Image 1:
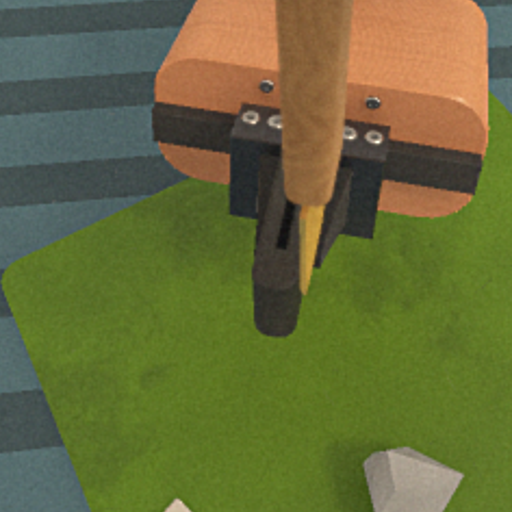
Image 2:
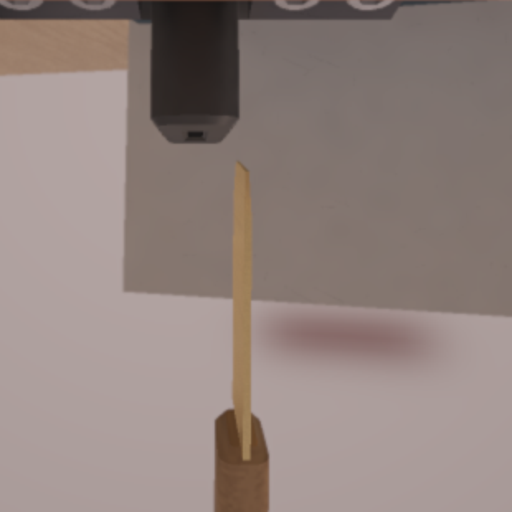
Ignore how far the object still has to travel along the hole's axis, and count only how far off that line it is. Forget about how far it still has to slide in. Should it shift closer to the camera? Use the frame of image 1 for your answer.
No
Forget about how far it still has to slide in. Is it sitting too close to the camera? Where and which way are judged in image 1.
Yes
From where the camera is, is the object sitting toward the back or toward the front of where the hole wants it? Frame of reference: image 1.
front
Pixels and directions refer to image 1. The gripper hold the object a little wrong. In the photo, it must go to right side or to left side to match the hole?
Left side
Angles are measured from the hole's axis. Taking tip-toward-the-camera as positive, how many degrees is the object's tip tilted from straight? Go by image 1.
-7 degrees
